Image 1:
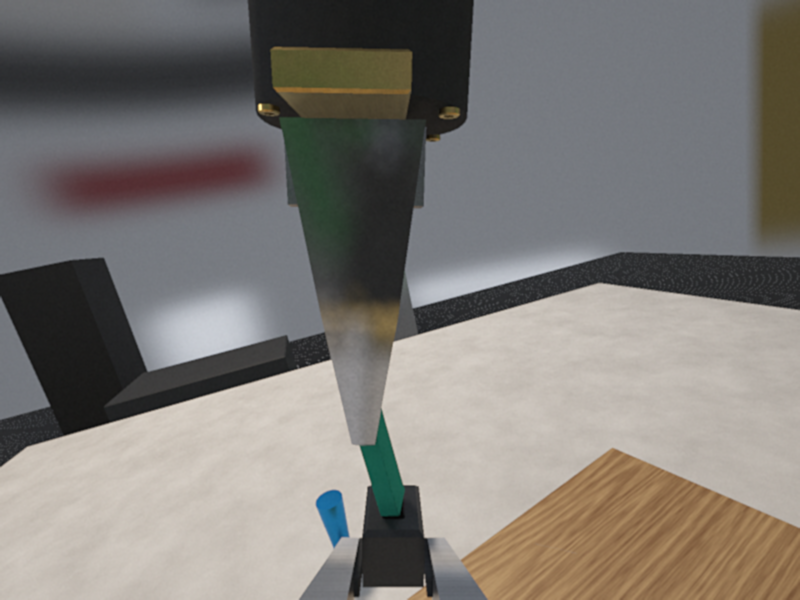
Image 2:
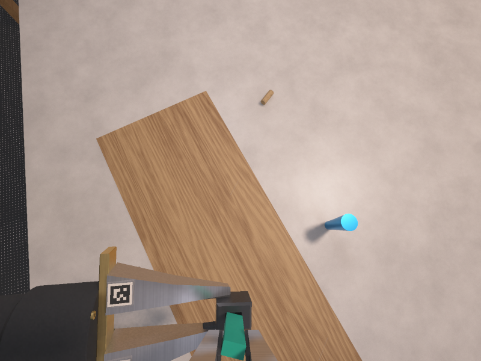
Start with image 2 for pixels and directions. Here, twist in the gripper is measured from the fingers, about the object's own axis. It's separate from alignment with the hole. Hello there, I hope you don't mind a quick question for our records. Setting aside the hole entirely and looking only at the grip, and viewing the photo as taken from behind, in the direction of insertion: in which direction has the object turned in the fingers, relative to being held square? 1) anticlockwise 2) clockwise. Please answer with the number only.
2
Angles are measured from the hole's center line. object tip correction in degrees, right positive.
-3
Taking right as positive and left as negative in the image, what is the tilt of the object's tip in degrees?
3°
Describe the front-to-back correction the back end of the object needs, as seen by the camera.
Leaning away from the camera
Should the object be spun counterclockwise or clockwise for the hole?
Counterclockwise
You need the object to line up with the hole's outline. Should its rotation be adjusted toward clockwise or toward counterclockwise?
It should be adjusted toward counterclockwise.
